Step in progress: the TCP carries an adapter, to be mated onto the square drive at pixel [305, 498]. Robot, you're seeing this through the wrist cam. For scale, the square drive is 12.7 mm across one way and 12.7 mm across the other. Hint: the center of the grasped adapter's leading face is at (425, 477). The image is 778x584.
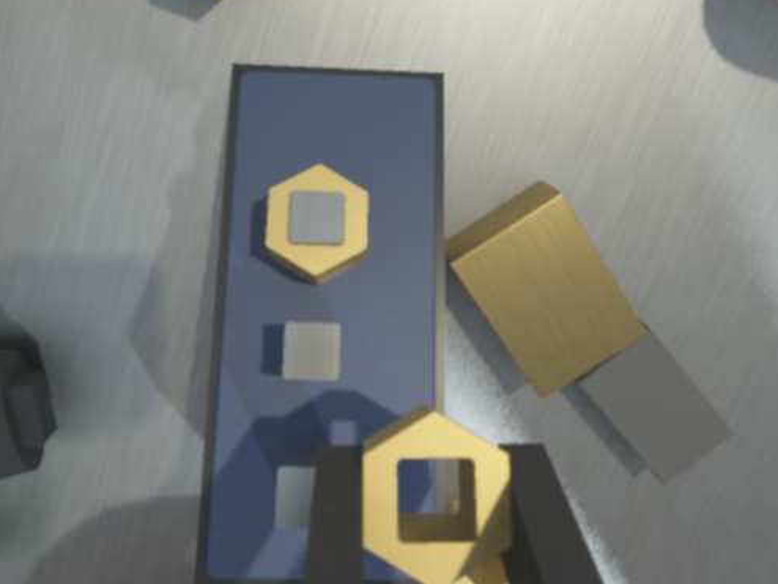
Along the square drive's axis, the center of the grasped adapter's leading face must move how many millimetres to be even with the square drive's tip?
Can't tell exactly from nearly end-on: roughly 15 to 32 mm. A look from the side would settle it.
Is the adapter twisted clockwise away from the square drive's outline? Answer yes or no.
No
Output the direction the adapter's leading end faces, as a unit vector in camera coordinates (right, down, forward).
[-0.01, 0.22, 0.98]
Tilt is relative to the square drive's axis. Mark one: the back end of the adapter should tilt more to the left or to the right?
right
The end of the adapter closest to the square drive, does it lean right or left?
It leans right.
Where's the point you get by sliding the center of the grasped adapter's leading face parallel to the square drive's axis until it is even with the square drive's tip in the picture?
(414, 463)
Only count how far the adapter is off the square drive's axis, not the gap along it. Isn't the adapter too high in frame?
Yes
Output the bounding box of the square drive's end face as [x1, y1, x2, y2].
[274, 466, 335, 529]
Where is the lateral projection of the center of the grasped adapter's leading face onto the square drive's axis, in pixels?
(301, 516)
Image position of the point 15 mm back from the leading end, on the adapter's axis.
(432, 491)
